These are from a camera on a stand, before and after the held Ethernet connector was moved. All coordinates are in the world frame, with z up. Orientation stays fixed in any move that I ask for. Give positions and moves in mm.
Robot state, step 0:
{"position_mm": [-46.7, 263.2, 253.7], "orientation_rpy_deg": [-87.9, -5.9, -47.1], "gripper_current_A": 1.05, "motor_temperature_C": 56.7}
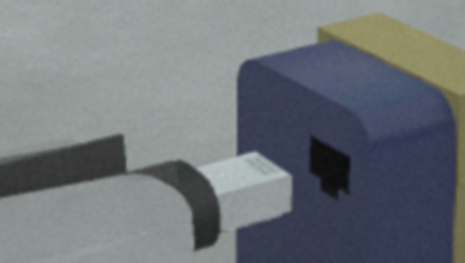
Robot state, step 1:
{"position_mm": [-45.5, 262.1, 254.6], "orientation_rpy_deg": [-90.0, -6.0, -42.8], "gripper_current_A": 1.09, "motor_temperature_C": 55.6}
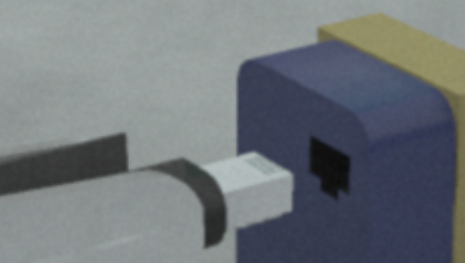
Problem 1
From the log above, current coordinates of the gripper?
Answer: [-45.5, 262.1, 254.6]
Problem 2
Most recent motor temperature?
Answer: 55.6 C
